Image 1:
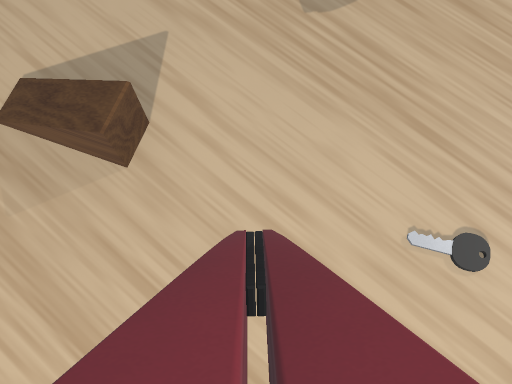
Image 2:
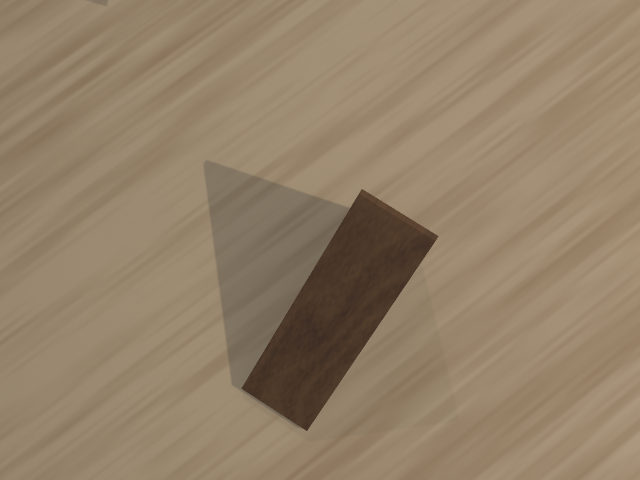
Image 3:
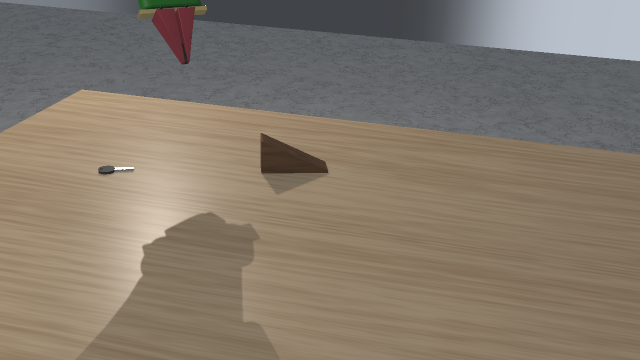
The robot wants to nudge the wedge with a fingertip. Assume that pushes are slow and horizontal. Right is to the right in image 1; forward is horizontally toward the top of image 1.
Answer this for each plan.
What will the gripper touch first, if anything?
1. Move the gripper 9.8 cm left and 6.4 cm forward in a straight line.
Nothing
